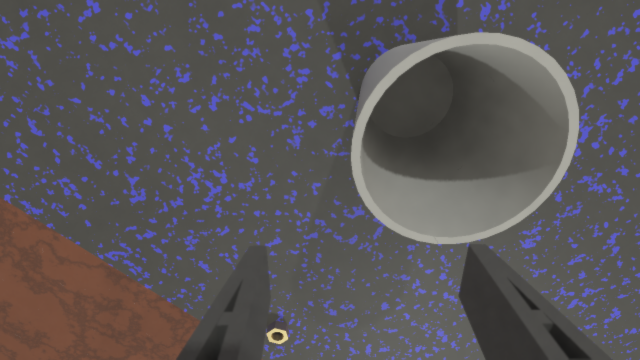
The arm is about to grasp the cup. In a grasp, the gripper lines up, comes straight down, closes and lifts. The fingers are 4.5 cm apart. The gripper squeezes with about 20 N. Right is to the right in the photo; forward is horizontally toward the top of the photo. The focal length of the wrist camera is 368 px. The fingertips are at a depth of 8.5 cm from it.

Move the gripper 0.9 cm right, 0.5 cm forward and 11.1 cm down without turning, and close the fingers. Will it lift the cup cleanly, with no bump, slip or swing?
Yes

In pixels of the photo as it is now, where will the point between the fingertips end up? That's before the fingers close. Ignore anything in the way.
(360, 117)

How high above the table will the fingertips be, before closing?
4.5 cm

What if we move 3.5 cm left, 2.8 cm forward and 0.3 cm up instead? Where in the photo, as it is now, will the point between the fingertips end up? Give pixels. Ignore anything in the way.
(190, 163)
